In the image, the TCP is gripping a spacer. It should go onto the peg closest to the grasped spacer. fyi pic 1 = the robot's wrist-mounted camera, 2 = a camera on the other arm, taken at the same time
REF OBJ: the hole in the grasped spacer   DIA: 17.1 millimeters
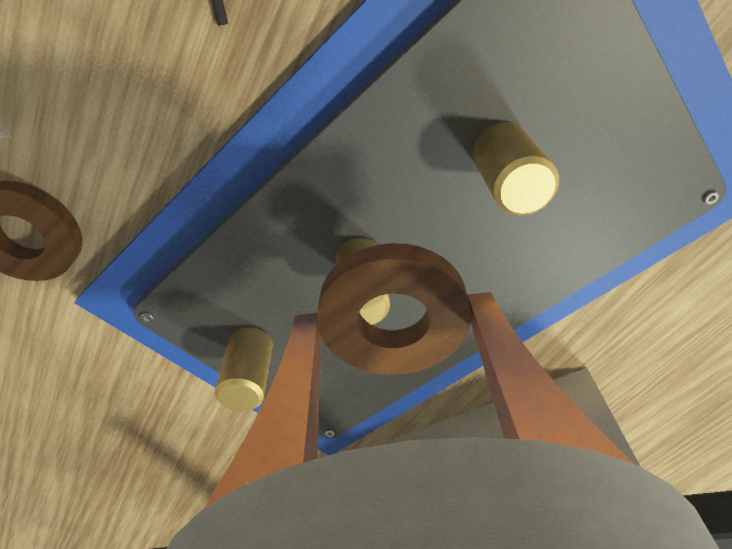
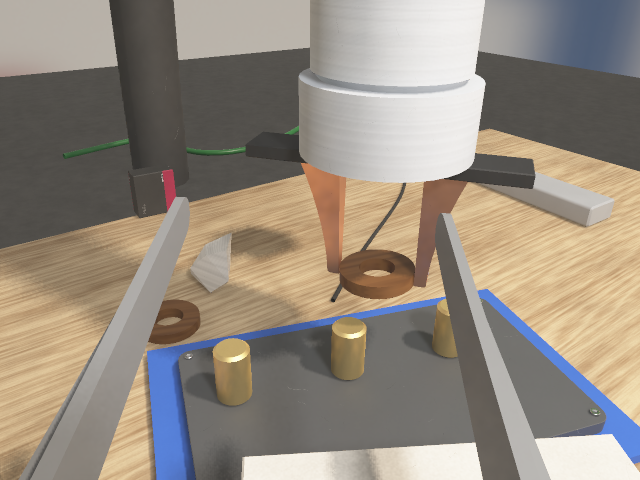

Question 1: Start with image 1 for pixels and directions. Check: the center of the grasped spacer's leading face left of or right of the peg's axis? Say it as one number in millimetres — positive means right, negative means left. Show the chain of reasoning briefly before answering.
Leading end at [392, 304], peg at [362, 308]
Gap along the axis ≈ 18.4 mm
Pushed straight on, it lands at [387, 262]
Its miss has a component of 28.8 px right
Scale that way ≈ 3.52 px/mm
Offset = 28.8 / 3.52 = 8.2 mm
Answer: 8.2
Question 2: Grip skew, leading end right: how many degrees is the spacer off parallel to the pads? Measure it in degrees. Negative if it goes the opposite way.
3
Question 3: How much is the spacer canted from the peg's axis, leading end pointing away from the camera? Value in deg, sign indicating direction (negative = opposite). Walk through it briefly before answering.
If it were straight, the spacer would be seen about 39° from end-on
It's seen about 40° from end-on
Its rear end leans 40 - 39 = 1° away from the camera, so its leading end points towards the camera
Answer: -1
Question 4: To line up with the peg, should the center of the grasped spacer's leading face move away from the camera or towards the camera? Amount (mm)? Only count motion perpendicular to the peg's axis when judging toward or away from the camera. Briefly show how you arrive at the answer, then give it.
Image 1: leading end at [392, 304], peg at [362, 308]
Image 2: leading end at [376, 278], peg at [349, 325]
Let g be the gap along the axis, d the offset away from image 1's camera, and s the offset to the right in image 1
s ≈ 8.2 mm
In image 1 it looks -0.8 mm out along the axis: 0.64 g + 0.77 d - 0.03 s = -0.8
In image 2 it looks 22.6 mm out along the axis: 0.81 g - 0.57 d - 0.16 s = 22.6
Solving: g = 18.3 mm, d = -15.9 mm
Answer: Away, 15.9 mm
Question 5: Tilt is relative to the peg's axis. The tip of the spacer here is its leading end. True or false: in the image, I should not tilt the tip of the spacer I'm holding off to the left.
False
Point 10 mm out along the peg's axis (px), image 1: [363, 332]
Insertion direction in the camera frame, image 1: [-0.03, -0.58, 0.81]
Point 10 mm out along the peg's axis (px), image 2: [350, 307]
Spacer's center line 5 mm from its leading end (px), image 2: [377, 269]
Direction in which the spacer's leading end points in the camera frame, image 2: [0.04, 0.89, 0.45]
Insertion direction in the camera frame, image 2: [-0.01, 0.89, 0.46]
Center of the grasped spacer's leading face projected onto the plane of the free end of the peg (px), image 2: [374, 310]
